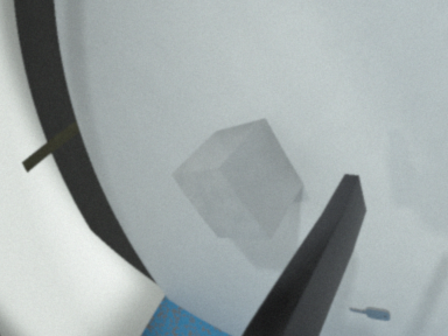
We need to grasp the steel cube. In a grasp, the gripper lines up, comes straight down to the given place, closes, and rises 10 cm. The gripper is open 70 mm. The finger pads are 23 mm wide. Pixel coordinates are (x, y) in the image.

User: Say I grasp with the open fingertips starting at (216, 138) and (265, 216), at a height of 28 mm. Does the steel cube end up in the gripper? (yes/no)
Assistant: yes
